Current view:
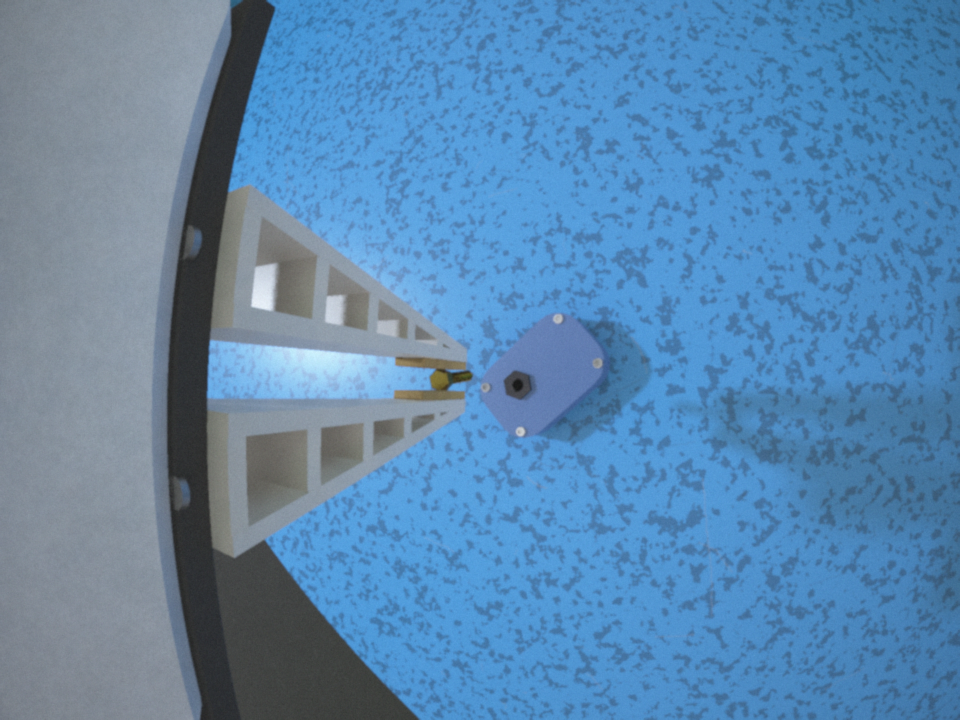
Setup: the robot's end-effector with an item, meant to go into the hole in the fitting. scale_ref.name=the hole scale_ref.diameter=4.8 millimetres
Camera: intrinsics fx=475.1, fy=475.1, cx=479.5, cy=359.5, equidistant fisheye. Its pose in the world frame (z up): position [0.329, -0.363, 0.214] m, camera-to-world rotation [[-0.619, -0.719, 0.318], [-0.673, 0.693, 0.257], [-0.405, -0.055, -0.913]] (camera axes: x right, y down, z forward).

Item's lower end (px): (468, 375)
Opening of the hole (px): (516, 385)
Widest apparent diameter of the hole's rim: 11 px
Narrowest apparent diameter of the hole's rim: 10 px
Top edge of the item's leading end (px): (468, 370)
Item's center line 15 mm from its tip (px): (449, 378)
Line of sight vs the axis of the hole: 19°
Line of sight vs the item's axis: 24°
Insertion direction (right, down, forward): [0.41, 0.06, 0.91]
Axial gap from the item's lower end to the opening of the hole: 44.2 mm
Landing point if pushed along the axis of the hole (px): (511, 378)

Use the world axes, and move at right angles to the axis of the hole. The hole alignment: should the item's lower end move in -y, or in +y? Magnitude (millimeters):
0.2 mm +y

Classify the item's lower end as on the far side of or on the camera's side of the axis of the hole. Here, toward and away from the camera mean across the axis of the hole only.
Far side

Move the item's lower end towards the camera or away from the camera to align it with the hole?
Towards

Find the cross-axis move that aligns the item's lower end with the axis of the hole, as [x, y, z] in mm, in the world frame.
[-3.9, 0.2, 0.0]

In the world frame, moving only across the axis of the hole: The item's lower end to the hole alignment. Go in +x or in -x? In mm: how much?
3.9 mm -x

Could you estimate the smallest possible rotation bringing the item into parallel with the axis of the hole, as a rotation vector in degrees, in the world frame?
[2, 5, 0]

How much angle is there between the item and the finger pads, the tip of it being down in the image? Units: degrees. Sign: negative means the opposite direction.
-5

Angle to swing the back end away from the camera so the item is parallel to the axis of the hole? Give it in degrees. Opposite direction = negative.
2

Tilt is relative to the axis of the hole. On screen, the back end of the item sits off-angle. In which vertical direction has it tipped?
Down
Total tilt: 5°
